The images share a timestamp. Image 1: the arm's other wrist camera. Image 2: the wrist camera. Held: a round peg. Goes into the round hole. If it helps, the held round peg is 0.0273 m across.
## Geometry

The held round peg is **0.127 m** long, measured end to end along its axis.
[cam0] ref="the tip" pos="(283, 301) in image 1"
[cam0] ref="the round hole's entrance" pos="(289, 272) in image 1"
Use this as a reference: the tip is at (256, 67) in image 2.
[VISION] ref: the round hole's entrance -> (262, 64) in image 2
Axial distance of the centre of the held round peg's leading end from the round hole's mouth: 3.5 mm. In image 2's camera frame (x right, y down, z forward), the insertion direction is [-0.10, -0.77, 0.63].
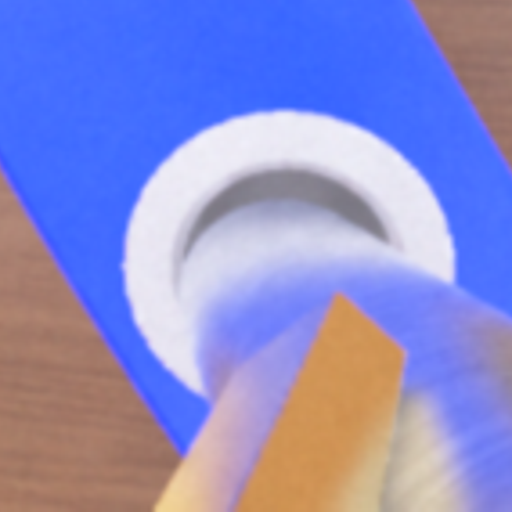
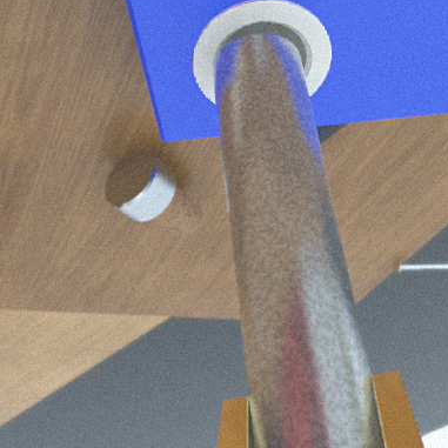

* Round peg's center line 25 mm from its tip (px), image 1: (314, 338)
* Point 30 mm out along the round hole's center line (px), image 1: (286, 342)
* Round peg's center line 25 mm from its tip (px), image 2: (267, 134)
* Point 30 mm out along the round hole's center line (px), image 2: (274, 132)
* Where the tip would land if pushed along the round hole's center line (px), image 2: (255, 59)
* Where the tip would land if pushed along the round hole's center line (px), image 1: (283, 293)
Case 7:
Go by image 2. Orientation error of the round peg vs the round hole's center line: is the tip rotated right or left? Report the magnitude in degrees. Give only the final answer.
0°
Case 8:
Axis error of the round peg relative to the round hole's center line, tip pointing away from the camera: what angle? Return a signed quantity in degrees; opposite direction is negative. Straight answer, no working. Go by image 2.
-11
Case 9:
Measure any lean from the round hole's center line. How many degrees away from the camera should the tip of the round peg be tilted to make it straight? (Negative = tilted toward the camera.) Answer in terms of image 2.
11°
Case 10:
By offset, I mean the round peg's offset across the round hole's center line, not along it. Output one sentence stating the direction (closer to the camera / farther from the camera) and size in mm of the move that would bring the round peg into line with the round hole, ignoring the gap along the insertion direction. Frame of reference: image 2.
Move it 2.3 mm farther from the camera.
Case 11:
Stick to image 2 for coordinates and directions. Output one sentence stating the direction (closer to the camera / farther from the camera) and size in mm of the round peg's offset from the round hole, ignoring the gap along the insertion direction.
The round peg is 2.3 mm closer to the camera.
